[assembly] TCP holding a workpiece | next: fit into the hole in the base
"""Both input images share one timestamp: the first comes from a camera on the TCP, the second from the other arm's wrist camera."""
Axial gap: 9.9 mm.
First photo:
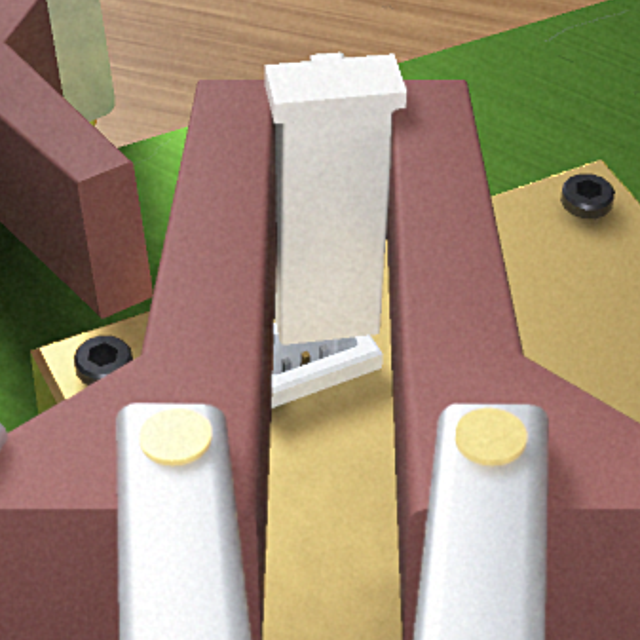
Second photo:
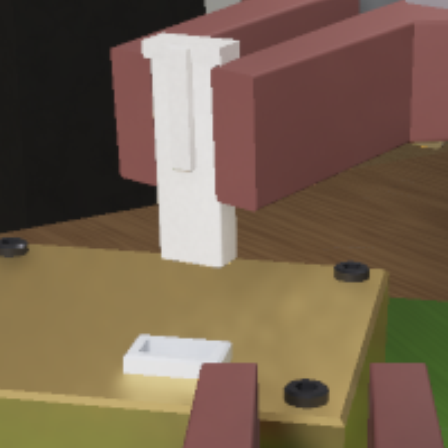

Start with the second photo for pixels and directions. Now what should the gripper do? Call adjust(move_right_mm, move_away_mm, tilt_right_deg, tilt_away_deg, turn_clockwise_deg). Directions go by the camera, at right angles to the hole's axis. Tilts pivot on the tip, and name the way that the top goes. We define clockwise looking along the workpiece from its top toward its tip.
adjust(-2.8, -6.1, 2, 2, -16)

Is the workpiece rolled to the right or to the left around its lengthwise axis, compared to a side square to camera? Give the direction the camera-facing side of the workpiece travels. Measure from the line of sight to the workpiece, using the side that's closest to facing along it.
Left

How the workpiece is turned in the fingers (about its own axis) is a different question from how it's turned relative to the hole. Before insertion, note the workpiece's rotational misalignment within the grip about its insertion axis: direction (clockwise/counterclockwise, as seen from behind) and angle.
Counterclockwise, 10°

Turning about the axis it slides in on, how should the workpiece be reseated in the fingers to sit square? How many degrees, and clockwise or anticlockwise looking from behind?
10 degrees clockwise

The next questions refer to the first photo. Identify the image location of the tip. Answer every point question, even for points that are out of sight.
(326,324)

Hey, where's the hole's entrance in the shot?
(305,343)

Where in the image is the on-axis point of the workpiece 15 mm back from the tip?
(331,197)

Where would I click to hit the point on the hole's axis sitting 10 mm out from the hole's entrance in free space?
(307,270)

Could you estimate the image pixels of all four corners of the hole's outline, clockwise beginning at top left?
(251,342), (338,311), (360,345), (272,376)

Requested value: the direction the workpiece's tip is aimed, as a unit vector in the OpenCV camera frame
[-0.03, 0.74, 0.67]

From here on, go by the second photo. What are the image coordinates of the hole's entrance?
(178,347)

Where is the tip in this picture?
(199,258)

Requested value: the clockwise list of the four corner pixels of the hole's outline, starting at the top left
(147,338), (217,344), (209,357), (138,351)

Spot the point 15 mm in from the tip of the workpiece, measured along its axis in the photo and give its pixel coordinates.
(194,143)

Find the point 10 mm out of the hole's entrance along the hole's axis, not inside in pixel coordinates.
(176,273)

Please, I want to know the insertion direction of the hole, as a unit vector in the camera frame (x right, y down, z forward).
[-0.03, 0.89, 0.45]

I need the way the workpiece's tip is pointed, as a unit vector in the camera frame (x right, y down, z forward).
[0.00, 0.88, 0.48]

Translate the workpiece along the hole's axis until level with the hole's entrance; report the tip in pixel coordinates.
(199,330)

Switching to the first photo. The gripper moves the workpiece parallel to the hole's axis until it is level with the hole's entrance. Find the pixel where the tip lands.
(323,396)

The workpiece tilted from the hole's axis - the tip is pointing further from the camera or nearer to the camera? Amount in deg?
2° nearer

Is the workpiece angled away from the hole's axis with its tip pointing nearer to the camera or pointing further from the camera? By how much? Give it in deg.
2° nearer

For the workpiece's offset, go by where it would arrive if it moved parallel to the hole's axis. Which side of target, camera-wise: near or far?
Near.
